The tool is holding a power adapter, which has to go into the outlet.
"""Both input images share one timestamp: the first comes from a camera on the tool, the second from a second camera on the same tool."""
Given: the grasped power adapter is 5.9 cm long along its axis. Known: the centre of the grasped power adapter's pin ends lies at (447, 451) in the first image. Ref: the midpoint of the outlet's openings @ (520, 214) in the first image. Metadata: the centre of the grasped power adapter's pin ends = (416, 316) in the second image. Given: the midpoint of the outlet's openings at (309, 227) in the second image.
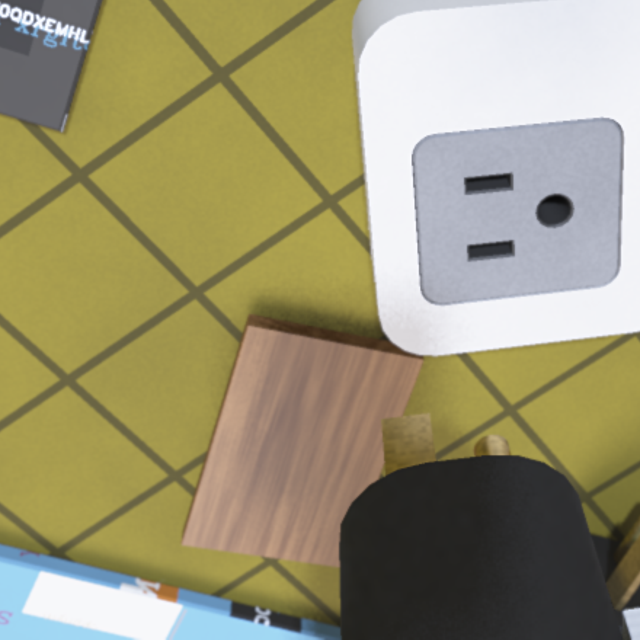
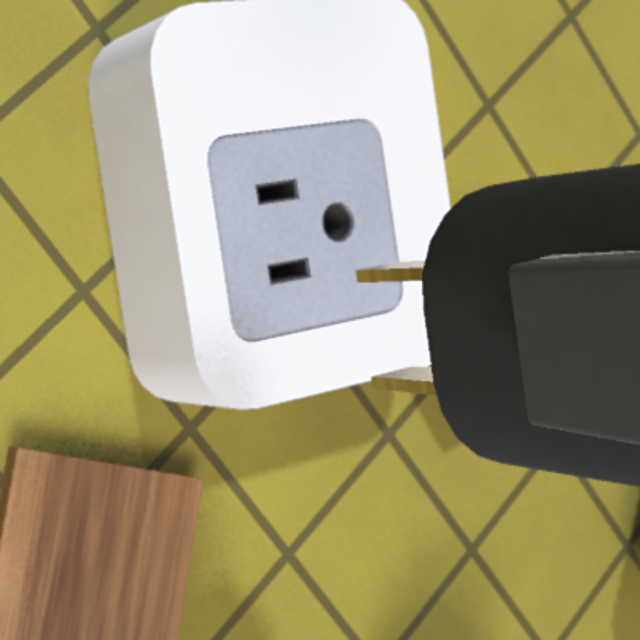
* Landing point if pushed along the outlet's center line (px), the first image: (415, 287)
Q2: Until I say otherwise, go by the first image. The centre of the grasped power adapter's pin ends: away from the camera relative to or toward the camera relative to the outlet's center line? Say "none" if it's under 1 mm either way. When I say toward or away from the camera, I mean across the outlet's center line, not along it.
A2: Away
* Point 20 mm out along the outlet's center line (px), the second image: (399, 215)
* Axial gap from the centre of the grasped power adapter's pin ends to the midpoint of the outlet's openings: 40 mm
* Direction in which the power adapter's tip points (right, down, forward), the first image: [-0.10, -0.41, 0.91]
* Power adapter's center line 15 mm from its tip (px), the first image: (461, 540)
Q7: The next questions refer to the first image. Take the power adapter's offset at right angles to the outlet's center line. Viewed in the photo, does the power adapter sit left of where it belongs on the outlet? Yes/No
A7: Yes
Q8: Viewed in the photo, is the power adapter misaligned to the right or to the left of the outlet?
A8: Left
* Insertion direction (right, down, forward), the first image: [-0.13, -0.40, 0.91]
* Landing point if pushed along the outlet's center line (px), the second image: (225, 319)
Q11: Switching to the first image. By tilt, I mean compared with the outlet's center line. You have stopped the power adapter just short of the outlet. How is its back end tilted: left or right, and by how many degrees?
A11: Left, 2°
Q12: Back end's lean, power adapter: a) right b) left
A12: b
